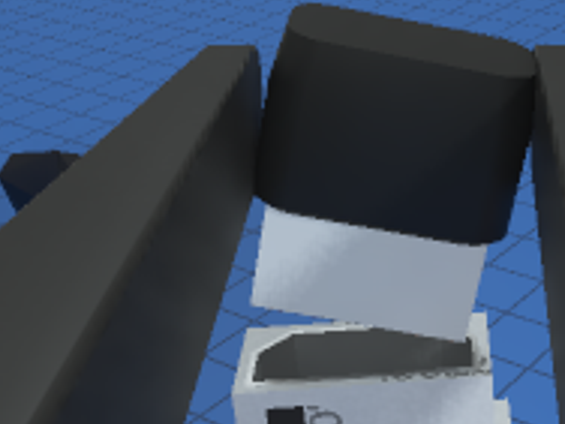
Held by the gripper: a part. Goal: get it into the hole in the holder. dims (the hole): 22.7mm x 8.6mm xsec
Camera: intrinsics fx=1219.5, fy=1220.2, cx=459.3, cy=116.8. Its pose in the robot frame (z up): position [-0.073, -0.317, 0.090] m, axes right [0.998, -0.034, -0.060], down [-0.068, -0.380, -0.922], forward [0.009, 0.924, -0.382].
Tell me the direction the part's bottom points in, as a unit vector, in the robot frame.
[-0.26, 0.00, -0.97]

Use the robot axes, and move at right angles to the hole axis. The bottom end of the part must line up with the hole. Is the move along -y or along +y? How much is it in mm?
-y, 2 mm

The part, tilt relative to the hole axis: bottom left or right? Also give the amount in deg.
left, 15°

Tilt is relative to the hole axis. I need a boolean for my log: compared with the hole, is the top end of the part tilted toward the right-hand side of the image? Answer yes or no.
yes

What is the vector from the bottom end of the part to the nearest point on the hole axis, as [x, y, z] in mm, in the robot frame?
[0.1, -2.4, 0.0]

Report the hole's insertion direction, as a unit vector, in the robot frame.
[0.00, 0.00, -1.00]

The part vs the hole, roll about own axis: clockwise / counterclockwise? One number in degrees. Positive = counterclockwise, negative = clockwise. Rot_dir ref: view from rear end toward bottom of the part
-2

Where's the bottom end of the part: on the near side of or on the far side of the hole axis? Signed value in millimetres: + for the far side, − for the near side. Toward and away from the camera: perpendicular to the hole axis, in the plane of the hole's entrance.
2

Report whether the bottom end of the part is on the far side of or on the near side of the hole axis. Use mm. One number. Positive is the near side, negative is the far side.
-2

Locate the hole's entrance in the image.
(364, 351)

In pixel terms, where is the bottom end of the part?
(360, 304)

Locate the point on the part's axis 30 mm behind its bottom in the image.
(413, 41)

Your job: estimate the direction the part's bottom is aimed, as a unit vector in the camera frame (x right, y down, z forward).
[-0.20, 0.91, 0.37]

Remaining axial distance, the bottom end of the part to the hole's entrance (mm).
4 mm

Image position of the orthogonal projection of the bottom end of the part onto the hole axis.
(360, 317)

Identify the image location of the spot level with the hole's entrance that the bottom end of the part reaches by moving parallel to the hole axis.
(364, 338)
